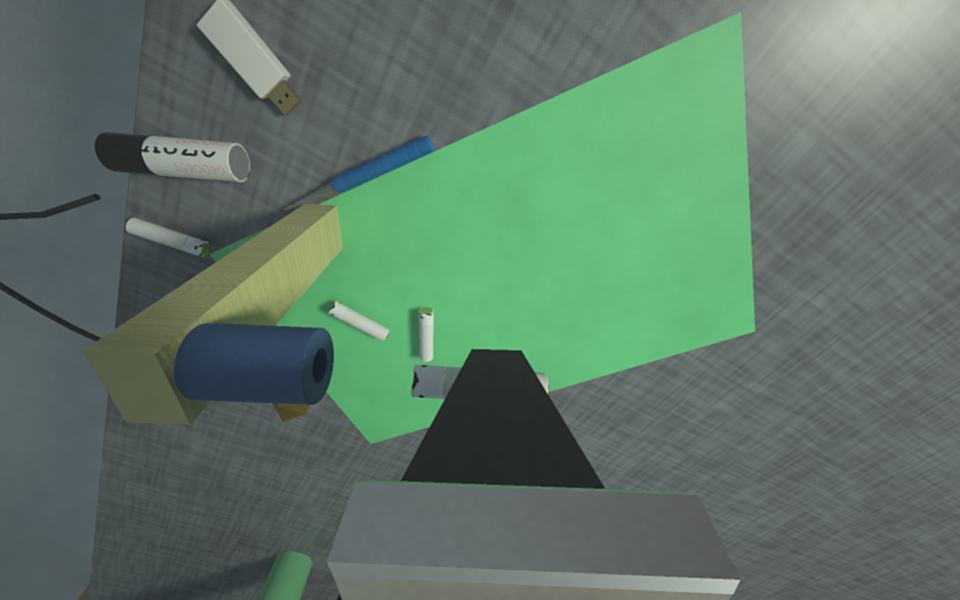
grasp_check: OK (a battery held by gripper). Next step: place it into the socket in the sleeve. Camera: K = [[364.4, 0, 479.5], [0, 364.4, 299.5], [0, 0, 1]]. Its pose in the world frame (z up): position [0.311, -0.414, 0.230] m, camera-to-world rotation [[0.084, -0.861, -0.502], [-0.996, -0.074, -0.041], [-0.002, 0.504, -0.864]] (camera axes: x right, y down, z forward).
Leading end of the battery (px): (412, 380)
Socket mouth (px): (320, 365)
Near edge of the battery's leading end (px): (412, 380)
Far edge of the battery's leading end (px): (413, 380)
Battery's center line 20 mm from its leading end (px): (473, 384)
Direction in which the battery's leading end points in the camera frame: [-0.99, -0.09, -0.12]
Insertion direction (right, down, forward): [-1.00, -0.05, -0.02]
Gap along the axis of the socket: 32 mm
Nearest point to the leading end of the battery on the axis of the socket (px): (415, 369)
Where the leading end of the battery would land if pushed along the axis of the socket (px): (313, 376)
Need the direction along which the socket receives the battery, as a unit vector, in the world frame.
[-0.03, 1.00, 0.00]
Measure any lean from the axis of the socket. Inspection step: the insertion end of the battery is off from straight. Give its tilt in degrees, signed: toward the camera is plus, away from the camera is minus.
6°
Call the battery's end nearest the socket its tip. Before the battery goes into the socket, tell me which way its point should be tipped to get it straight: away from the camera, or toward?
Away
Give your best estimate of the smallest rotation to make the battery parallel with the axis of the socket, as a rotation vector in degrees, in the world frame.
[-3, 0, 5]
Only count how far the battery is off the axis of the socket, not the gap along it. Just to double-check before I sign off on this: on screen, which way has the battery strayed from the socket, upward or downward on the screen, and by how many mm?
Downward, 4 mm
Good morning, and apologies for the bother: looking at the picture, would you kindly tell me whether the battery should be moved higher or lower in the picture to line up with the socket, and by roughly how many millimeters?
Higher, by 4 mm
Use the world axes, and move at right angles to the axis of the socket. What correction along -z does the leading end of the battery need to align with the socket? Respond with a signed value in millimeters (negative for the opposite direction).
+6
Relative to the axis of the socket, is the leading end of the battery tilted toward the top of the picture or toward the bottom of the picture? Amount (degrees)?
Up, 1 degree
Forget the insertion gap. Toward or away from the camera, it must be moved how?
Away from the camera
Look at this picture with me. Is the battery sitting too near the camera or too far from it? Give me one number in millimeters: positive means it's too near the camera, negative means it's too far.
+5 mm
